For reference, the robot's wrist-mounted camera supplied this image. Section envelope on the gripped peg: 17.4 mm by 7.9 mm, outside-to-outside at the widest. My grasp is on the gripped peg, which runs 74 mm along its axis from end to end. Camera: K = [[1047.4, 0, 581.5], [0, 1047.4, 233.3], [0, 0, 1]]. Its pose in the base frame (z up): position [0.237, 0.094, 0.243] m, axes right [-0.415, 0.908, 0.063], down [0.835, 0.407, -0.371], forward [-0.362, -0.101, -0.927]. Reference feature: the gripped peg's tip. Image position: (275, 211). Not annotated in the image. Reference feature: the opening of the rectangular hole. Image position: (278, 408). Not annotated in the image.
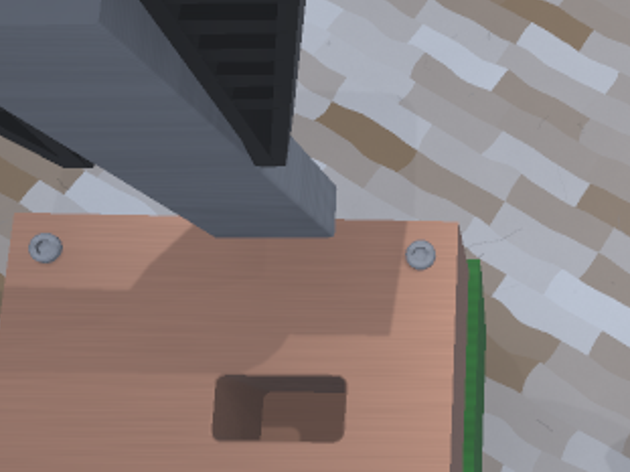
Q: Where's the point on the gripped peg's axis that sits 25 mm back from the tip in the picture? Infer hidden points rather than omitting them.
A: (215, 162)

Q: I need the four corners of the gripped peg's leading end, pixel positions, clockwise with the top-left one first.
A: (216, 184), (336, 184), (334, 237), (213, 238)

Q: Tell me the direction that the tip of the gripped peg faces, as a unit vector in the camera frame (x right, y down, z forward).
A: [0.00, 0.21, 0.98]

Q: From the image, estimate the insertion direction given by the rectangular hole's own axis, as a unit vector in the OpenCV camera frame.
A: [-0.06, 0.23, 0.97]

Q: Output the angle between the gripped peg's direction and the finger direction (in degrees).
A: 16

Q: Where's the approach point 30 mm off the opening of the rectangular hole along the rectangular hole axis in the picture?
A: (223, 390)

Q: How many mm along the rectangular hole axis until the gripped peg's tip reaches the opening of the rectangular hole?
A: Can't tell exactly from nearly end-on: roughly 0 to 14 mm. A look from the side would help.

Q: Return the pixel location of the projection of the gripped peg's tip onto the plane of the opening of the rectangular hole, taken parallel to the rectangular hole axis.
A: (289, 227)

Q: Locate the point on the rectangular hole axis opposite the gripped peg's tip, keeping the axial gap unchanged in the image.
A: (263, 403)

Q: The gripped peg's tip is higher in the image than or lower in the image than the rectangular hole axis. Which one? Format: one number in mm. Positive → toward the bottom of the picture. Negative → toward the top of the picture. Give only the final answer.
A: -27.3

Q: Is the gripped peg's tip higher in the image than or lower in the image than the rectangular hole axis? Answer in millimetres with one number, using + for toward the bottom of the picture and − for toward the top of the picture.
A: -27.3

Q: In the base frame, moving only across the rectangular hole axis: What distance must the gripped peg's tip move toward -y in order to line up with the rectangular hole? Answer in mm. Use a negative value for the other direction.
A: -11.6

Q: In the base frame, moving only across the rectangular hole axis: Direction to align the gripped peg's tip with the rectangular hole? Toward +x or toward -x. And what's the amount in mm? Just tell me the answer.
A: 24.4 mm +x

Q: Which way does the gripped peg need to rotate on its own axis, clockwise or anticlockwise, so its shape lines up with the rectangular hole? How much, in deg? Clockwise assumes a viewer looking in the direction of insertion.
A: 1 deg clockwise

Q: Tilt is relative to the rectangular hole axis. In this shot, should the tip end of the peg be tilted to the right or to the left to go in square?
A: It should be tilted to the left.

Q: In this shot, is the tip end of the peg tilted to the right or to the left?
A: It's tilted to the right.

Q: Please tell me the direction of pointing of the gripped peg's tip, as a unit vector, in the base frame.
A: [-0.18, -0.01, -0.98]

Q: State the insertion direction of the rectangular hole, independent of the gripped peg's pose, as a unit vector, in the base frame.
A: [-0.13, -0.06, -0.99]

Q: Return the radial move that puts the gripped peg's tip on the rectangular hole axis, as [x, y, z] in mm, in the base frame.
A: [24.4, 11.6, -4.0]

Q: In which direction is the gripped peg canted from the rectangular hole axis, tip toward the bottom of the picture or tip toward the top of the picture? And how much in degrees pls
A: 1 deg up
